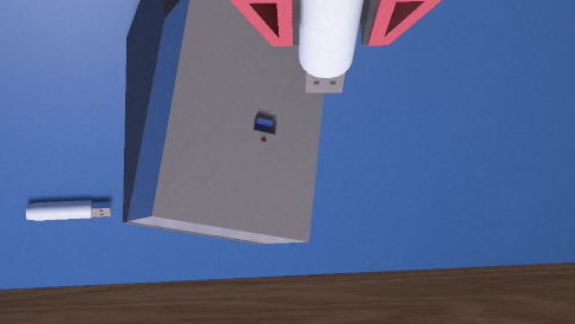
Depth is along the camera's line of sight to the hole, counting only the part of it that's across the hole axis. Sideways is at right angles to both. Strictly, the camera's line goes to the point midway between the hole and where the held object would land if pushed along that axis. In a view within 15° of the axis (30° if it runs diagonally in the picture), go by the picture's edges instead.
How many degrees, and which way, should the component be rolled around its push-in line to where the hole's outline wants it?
5° clockwise.

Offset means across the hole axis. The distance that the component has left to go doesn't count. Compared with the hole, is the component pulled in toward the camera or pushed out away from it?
Pulled in

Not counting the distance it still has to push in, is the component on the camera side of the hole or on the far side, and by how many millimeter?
On the camera side, 27 mm.

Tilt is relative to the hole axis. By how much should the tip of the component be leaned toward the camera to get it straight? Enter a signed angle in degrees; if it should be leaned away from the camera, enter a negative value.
21°

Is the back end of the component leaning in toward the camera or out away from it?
toward

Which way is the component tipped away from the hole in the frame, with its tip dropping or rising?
dropping

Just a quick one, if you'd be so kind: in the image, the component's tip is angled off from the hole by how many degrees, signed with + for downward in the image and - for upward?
+20°
